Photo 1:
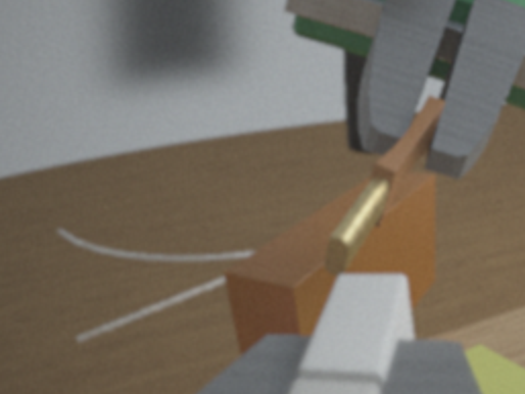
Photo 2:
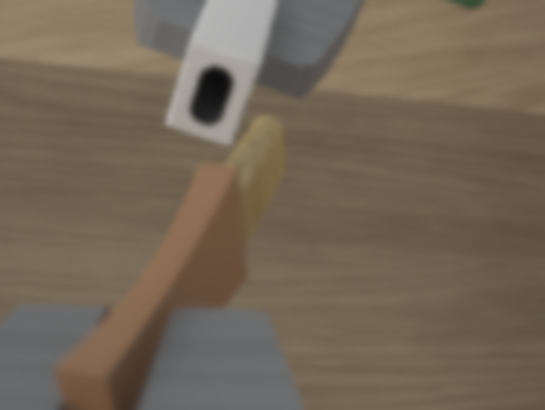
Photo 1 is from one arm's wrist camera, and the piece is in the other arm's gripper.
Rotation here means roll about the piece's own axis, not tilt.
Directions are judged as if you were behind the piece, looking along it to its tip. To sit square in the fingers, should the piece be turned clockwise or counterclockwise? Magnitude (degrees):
0.3° counterclockwise
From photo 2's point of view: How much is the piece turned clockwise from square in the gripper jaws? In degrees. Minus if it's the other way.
0.3
